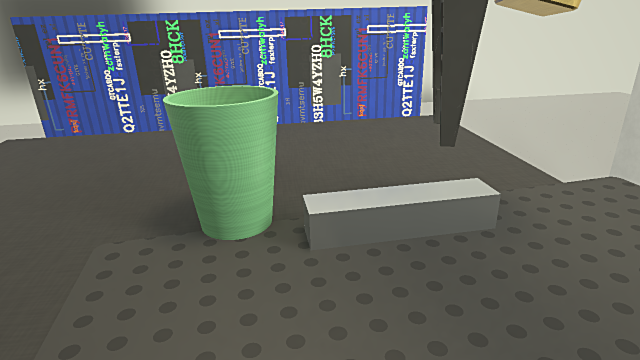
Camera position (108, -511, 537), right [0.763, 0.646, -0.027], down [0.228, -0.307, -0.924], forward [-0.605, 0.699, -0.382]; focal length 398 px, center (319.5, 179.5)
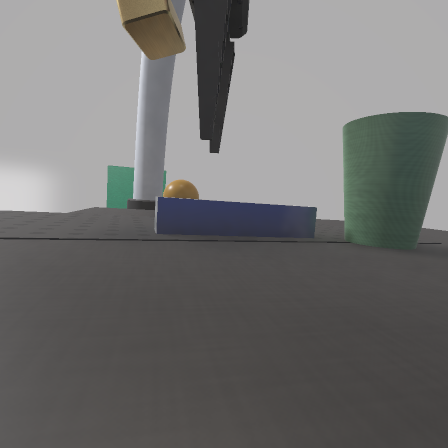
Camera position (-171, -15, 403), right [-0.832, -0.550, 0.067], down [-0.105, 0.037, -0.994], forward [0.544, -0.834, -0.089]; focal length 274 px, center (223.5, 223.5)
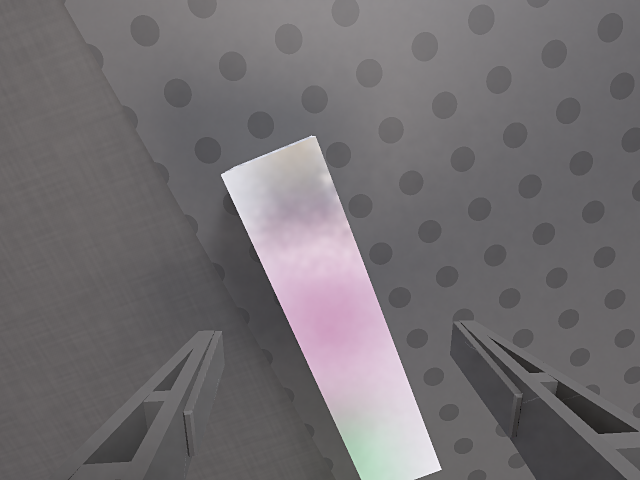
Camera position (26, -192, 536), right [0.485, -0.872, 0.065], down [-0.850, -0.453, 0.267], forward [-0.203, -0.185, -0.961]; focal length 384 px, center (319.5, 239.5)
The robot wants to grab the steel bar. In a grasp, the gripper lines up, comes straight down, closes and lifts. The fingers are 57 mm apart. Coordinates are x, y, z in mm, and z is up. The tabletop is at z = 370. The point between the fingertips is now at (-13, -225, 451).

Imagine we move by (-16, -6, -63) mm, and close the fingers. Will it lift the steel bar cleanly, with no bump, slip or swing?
No
